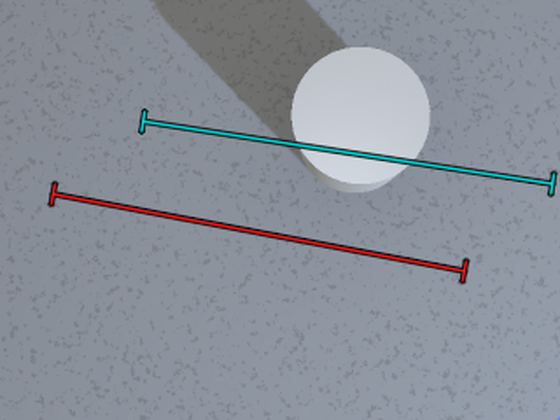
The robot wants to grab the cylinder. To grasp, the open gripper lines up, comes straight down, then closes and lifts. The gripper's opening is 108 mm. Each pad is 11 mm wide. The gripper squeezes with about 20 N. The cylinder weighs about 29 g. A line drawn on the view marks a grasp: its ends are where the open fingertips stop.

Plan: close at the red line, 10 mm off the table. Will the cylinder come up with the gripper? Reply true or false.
false
